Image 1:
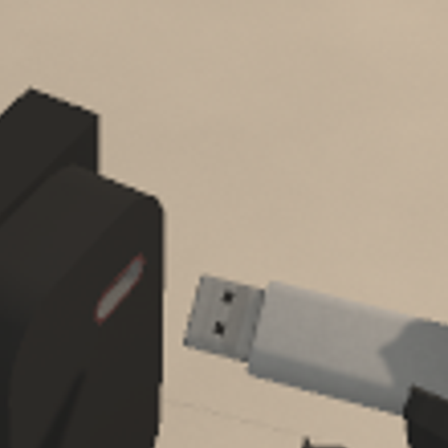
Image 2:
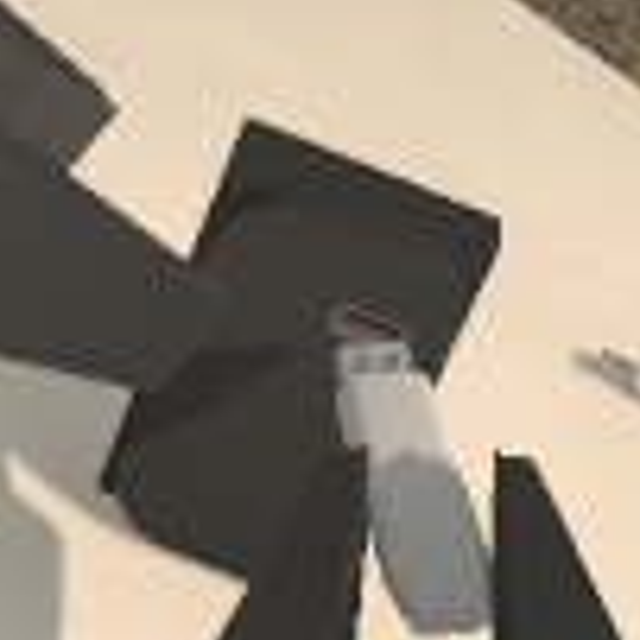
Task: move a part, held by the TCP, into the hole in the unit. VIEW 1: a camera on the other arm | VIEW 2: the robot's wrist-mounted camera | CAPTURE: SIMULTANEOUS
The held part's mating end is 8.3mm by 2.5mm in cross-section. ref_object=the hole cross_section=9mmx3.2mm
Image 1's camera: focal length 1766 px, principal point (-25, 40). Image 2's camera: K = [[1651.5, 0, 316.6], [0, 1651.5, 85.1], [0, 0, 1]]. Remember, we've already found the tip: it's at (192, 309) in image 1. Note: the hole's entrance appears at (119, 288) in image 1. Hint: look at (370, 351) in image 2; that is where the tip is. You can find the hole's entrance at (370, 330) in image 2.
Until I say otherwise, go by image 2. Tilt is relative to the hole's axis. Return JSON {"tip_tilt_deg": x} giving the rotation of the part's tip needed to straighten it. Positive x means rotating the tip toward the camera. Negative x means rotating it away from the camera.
{"tip_tilt_deg": -10}
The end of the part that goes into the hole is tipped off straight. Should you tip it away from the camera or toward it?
away
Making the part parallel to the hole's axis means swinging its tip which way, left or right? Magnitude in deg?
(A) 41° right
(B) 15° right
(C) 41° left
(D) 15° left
B
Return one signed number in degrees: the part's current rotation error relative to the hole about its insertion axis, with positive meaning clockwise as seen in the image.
-21
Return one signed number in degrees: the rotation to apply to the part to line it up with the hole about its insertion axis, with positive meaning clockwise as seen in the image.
21
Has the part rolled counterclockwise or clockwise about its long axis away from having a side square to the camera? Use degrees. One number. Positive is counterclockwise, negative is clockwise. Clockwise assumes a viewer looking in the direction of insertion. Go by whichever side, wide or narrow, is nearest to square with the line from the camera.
-16
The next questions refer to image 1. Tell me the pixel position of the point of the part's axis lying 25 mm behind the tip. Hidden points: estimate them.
(430, 371)
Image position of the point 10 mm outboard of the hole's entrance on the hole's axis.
(200, 324)
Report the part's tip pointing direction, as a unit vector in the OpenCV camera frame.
[-0.95, -0.22, 0.22]
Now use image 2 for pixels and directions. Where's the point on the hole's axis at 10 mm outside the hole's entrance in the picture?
(365, 369)
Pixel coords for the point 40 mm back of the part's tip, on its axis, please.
(451, 619)
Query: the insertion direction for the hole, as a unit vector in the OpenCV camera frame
[0.09, -0.28, 0.96]
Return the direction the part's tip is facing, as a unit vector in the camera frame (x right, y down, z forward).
[-0.15, -0.46, 0.87]
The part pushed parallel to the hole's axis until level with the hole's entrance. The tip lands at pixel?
(374, 318)
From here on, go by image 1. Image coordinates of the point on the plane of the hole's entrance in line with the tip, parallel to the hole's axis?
(119, 277)
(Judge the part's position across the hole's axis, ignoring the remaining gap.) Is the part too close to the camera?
Yes.
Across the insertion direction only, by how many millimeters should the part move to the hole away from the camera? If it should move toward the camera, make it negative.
+1.4 mm
